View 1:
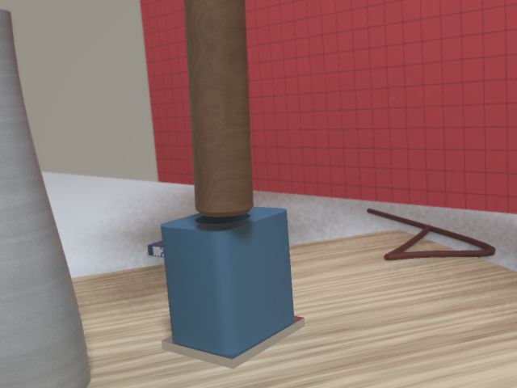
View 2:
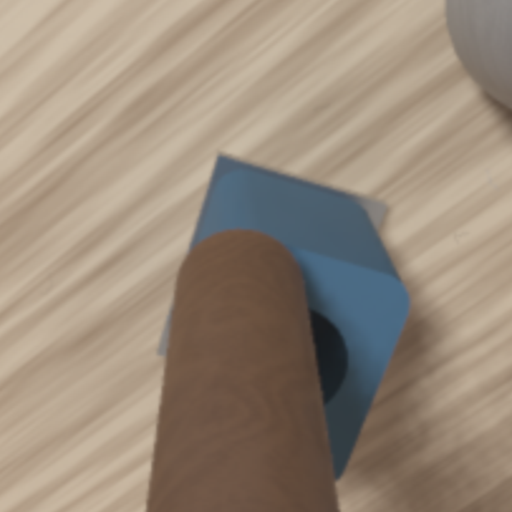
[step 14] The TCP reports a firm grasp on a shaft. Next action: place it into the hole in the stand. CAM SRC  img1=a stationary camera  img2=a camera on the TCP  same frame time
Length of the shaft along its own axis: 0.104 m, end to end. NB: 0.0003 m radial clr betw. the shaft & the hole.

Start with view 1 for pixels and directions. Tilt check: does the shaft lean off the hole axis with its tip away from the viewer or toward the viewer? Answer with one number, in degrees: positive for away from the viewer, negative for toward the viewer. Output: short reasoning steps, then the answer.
If it were straight, the shaft would be seen about 79° from end-on
It's seen about 80° from end-on
Its rear end leans 80 - 79 = 1° away from the viewer, so its tip points toward the viewer
Answer: -1
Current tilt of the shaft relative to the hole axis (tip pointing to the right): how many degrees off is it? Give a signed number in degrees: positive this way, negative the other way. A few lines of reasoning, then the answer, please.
Tip at [224, 212]
50 mm back along its center line: [217, 71]
If it were straight, that would be at [212, 71]
The difference has a component of 5.3 px to the right
At about 2.88 px/mm, that's 5.3 / 2.88 = 1.8 mm
Its rear end leans asin(1.8 / 50) = 2° that way, so its tip points to the left
Answer: -2
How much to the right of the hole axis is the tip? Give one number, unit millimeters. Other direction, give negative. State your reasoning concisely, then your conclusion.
Tip at [224, 212], hole at [222, 217]
Gap along the axis ≈ 5.5 mm
Pushed straight in, it lands at [226, 227]
Its miss has a component of 2.5 px to the right
Scale that way ≈ 2.66 px/mm
Offset = 2.5 / 2.66 = 0.9 mm
Answer: 0.9
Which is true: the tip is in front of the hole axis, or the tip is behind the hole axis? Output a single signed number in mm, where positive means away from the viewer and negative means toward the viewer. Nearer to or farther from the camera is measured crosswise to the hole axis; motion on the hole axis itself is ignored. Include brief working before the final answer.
View 1: tip at [224, 212], hole at [222, 217]
View 2: tip at [239, 285], hole at [286, 362]
Let g be the gap along the axis, d the offset away from view 1's camera, and s the offset to the right in view 1
s ≈ 0.9 mm
In view 1 it looks 1.9 mm out along the axis: 0.98 g + 0.19 d = 1.9
In view 2 it looks -13.8 mm out along the axis: 0.41 g + 0.89 d + 0.22 s = -13.8
Solving: g = 5.5 mm, d = -18.3 mm
Answer: -18.3
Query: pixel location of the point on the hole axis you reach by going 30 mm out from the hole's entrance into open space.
[216, 141]
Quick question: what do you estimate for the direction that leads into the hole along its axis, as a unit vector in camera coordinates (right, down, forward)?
[0.08, 0.98, 0.16]
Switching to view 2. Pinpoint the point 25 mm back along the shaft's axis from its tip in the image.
[240, 348]
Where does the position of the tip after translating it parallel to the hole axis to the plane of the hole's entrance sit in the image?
[238, 274]
